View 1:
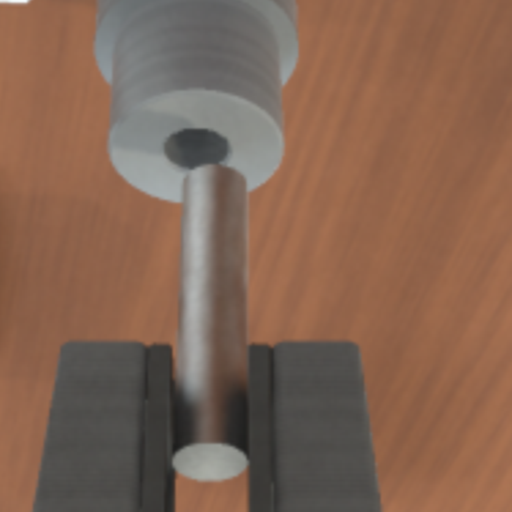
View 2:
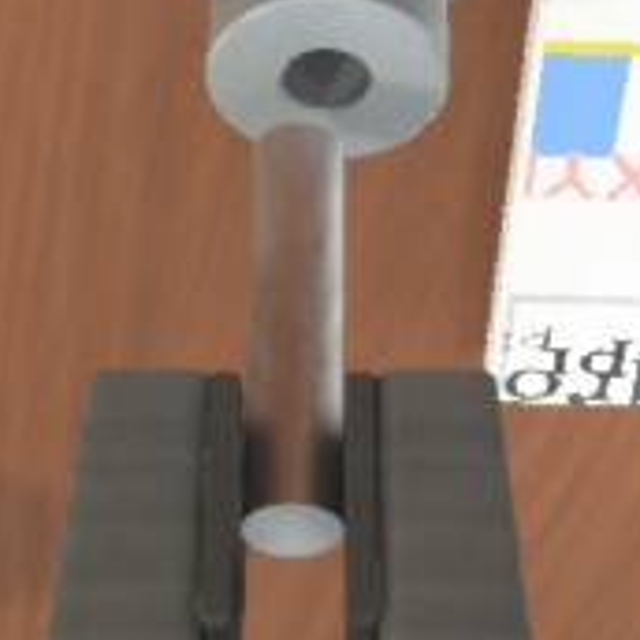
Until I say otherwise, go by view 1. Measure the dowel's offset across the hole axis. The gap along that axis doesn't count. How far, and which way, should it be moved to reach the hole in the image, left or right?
2 mm left
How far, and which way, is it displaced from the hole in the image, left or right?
2 mm right
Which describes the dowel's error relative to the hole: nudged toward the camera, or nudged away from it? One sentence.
It's nudged toward the camera.
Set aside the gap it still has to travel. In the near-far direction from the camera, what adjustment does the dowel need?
Move it farther from the camera.
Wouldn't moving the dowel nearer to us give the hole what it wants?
No
